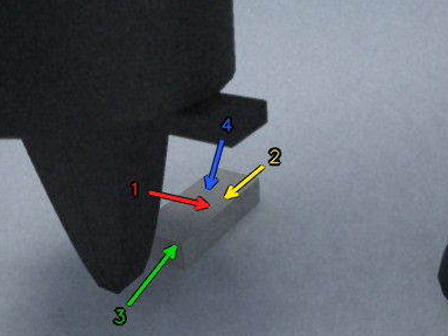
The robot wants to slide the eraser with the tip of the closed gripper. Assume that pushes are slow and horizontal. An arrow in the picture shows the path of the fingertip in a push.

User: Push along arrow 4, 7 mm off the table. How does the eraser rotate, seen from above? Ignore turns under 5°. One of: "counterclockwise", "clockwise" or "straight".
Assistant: straight
